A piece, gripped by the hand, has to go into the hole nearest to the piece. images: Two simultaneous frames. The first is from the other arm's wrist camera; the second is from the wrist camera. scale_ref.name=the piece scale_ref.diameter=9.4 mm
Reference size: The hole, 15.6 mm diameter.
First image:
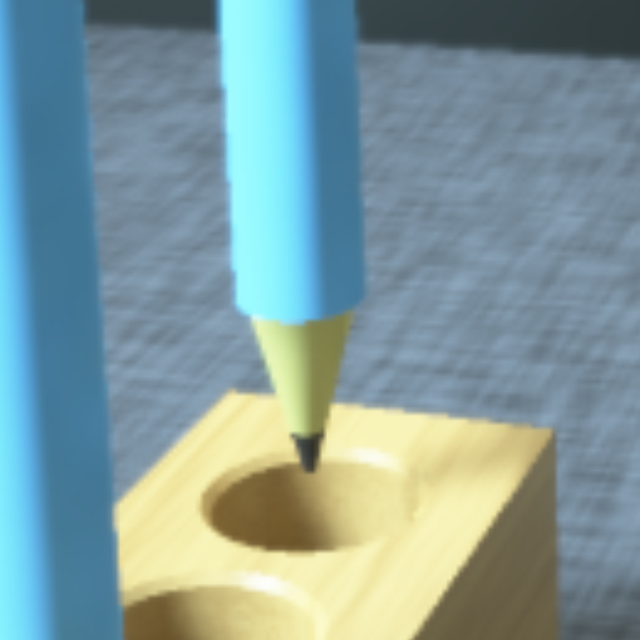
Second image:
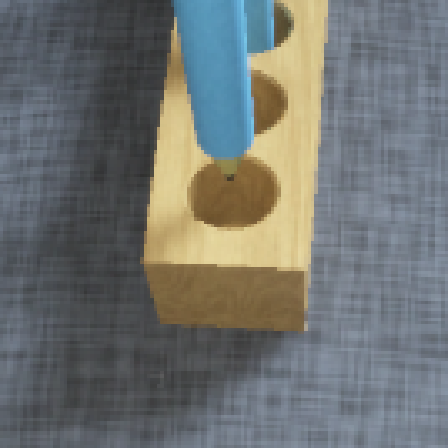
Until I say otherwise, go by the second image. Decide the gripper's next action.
It's lined up and straight, so push it straight in.
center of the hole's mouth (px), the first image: [315, 497]
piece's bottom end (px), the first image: [309, 469]
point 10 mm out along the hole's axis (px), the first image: [309, 372]
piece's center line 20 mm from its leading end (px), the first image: [297, 213]
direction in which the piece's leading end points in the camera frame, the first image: [0.02, 0.97, 0.23]
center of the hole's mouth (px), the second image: [231, 191]
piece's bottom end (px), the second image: [230, 178]
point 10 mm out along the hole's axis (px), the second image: [227, 161]
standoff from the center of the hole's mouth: 2.8 mm
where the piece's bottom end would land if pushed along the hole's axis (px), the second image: [231, 186]
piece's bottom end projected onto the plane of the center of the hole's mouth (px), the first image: [311, 503]
